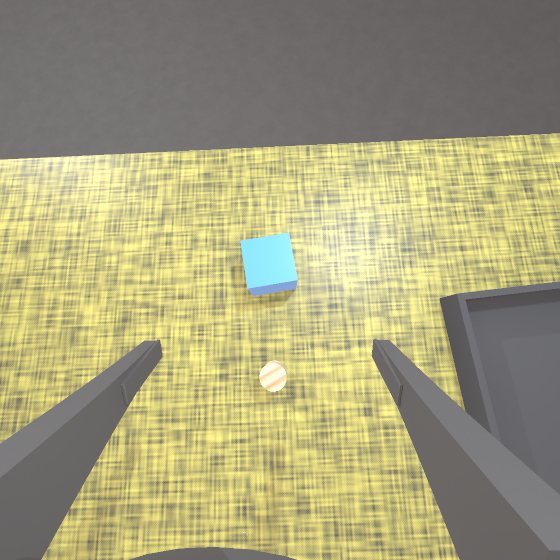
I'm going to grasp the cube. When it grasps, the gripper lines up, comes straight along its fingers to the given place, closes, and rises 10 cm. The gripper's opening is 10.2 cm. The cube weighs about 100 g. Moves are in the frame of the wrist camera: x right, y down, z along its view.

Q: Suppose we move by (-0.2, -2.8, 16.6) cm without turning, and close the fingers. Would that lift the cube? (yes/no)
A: yes

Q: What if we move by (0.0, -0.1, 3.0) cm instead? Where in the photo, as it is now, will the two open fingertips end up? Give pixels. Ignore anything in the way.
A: (182, 333) and (355, 333)

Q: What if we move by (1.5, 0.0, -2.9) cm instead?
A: (170, 365) and (437, 365)

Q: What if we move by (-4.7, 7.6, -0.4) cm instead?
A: (60, 510) and (274, 512)

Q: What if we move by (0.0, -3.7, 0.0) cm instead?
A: (161, 271) and (372, 270)
